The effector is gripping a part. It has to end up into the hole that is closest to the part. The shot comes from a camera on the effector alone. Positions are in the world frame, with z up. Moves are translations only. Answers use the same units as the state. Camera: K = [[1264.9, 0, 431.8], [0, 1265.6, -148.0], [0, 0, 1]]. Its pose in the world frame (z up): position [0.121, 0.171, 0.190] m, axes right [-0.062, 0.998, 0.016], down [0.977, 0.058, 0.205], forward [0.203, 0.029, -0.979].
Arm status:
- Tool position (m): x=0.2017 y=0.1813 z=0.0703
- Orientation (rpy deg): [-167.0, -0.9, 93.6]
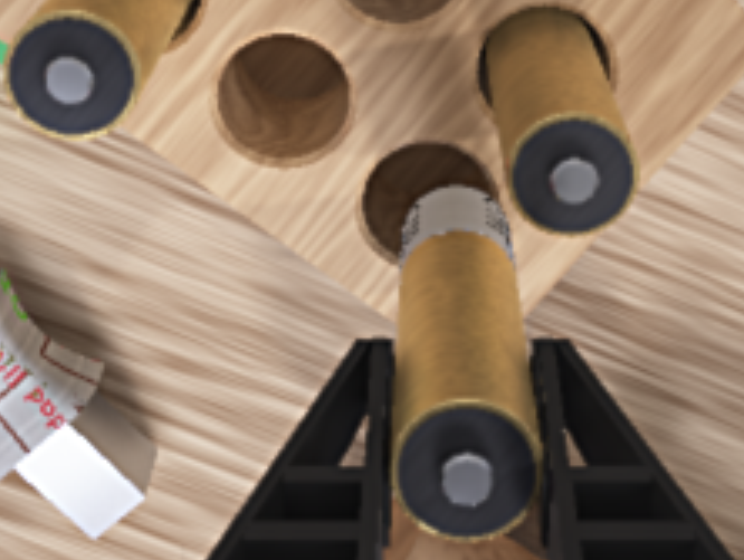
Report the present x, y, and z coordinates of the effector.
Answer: x=0.2017 y=0.1813 z=0.0703
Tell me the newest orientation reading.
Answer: [-167.0, -0.9, 93.6]
